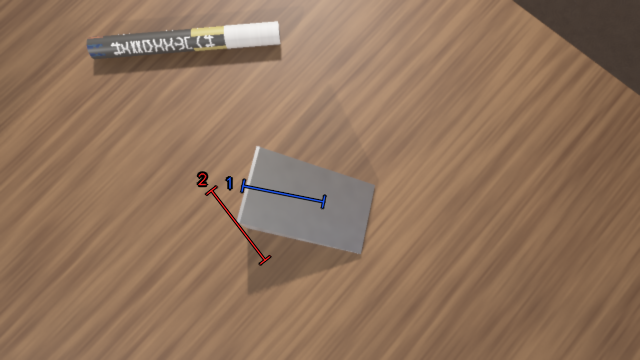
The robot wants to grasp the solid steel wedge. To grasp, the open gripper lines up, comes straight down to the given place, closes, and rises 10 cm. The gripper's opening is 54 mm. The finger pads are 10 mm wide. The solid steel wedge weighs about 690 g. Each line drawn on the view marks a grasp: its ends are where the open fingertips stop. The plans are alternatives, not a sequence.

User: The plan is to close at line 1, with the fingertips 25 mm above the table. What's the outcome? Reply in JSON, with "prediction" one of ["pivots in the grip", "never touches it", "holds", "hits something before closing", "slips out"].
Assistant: {"prediction": "slips out"}

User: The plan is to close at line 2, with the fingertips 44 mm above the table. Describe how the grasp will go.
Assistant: The fingers miss it, and close on air.

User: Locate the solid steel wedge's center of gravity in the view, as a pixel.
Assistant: (294, 200)
